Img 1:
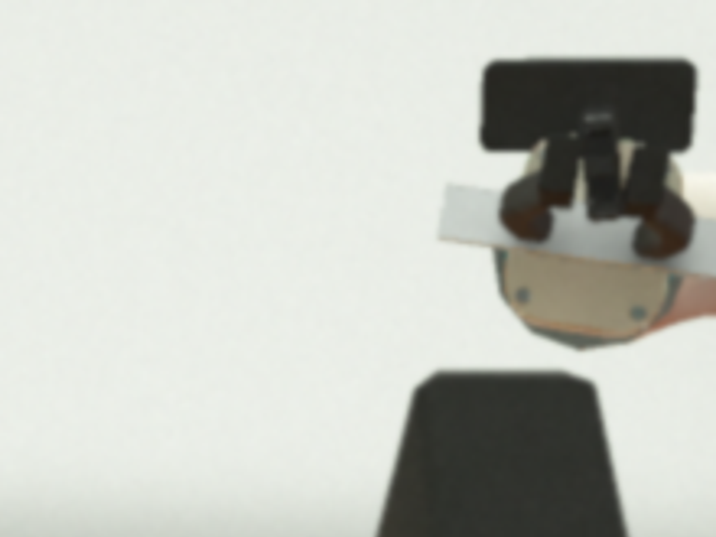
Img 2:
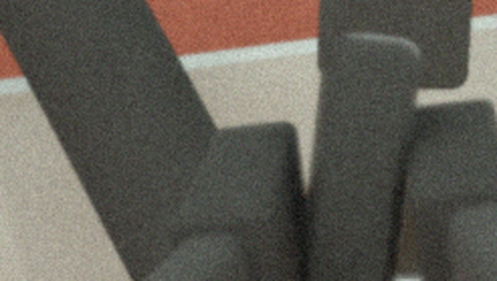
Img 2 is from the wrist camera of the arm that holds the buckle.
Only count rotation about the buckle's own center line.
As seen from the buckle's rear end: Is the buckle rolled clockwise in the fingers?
yes
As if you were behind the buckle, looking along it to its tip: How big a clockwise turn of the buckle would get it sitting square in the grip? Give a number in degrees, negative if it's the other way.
-13.3
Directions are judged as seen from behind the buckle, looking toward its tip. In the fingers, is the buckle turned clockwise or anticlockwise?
clockwise
